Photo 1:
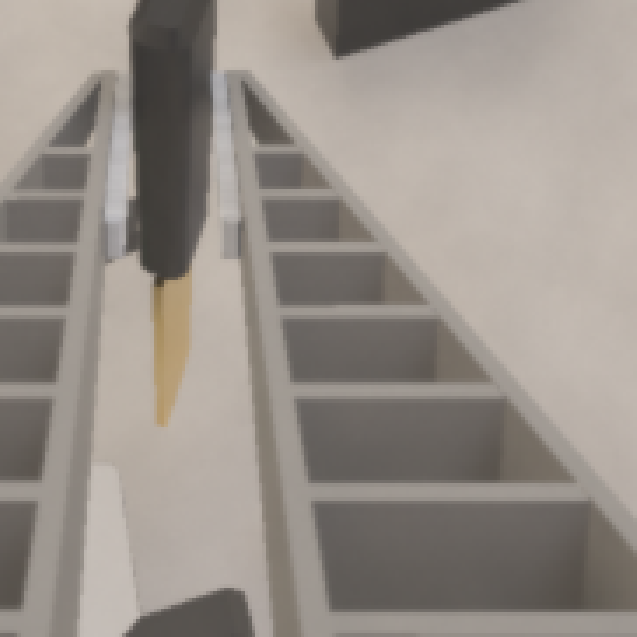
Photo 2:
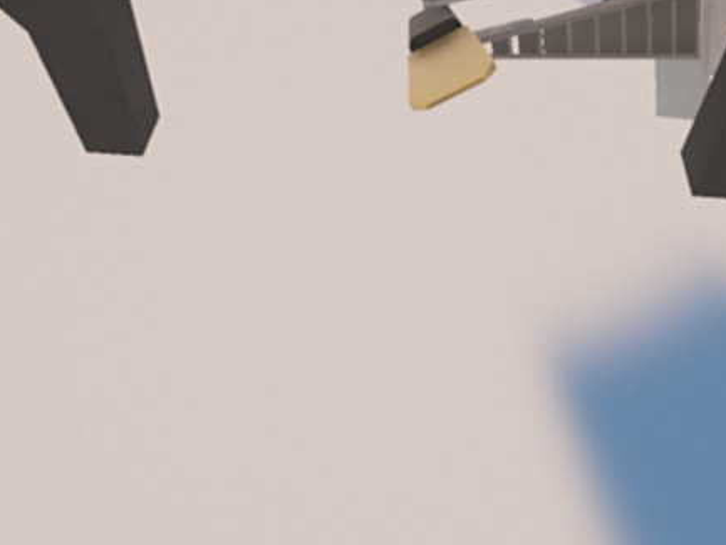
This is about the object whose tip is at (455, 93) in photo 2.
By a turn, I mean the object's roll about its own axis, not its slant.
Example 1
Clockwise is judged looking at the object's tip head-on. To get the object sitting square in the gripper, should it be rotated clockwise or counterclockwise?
clockwise
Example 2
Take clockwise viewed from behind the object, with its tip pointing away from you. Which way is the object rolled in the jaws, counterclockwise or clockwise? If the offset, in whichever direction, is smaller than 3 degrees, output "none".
clockwise
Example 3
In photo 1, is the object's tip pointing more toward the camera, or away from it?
away
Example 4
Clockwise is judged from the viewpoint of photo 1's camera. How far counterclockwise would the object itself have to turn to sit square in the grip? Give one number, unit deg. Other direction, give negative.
18.0
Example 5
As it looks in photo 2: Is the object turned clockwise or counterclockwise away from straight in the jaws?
counterclockwise
